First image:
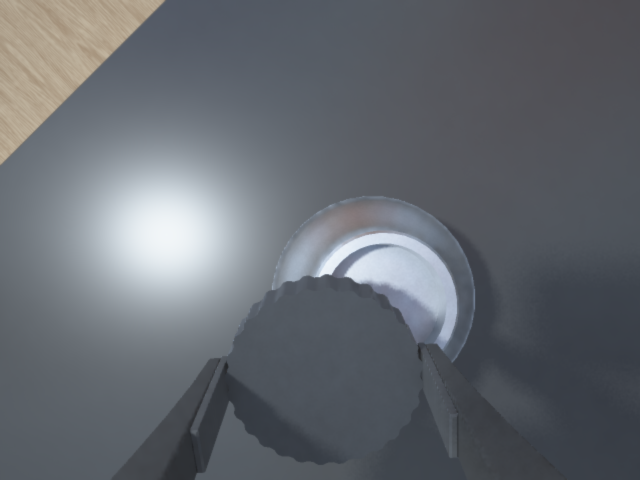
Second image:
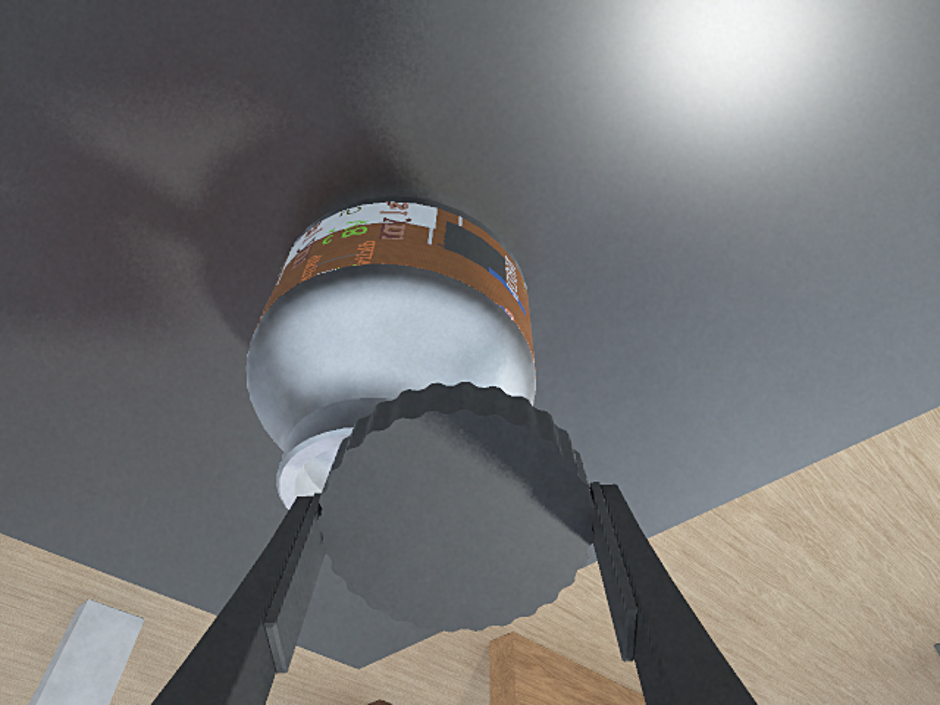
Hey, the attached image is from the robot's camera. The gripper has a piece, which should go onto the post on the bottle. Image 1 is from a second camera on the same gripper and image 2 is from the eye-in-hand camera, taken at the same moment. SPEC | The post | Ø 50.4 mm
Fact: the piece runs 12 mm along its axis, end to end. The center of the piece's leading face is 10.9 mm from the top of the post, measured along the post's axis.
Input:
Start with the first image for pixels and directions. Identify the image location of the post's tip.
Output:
(384, 304)
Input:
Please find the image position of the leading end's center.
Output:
(323, 360)
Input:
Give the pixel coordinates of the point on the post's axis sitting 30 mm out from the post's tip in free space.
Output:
(399, 314)
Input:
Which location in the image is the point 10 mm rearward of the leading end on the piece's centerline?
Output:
(324, 378)
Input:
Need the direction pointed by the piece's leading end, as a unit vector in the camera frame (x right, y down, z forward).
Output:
[0.01, -0.26, 0.97]
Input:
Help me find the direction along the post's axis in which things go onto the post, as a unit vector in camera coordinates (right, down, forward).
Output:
[0.02, 0.04, 1.00]
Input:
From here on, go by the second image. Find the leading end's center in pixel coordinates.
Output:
(458, 495)
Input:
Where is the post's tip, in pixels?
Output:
(377, 497)
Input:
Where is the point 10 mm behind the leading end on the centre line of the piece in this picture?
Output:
(457, 525)
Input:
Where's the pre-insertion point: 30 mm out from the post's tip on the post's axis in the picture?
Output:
(360, 613)
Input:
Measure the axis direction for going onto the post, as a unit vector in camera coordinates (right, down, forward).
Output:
[0.00, -0.66, 0.75]
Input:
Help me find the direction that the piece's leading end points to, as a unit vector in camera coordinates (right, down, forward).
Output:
[0.00, -0.41, 0.91]
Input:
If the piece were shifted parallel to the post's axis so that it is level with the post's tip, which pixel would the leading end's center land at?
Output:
(459, 457)
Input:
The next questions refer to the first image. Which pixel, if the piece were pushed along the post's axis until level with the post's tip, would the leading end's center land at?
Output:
(323, 353)
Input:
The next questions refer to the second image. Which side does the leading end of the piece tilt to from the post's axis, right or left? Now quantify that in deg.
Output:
Right, 1.9°
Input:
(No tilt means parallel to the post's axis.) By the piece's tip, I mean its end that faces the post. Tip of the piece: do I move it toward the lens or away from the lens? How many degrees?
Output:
Toward the lens, 17.1°
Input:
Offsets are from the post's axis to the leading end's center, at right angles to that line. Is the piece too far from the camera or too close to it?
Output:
Too close to the camera, by 18 mm.
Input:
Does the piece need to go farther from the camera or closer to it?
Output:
Farther from the camera, by 18 mm.
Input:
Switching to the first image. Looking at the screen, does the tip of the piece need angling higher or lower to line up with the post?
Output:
Lower
